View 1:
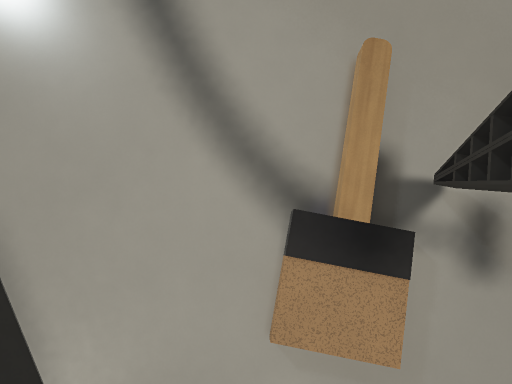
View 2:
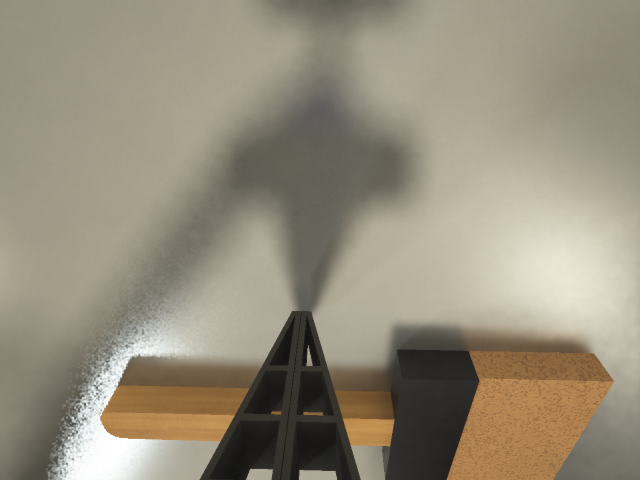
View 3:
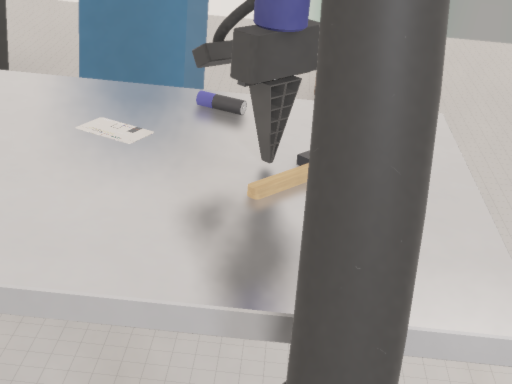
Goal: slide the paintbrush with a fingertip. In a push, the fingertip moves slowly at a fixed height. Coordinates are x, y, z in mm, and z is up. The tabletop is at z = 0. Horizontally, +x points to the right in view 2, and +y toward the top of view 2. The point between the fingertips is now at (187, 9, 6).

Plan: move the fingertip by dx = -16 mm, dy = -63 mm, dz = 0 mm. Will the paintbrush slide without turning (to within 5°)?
No

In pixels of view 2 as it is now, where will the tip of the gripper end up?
(267, 432)

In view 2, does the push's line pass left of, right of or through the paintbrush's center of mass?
Left of it
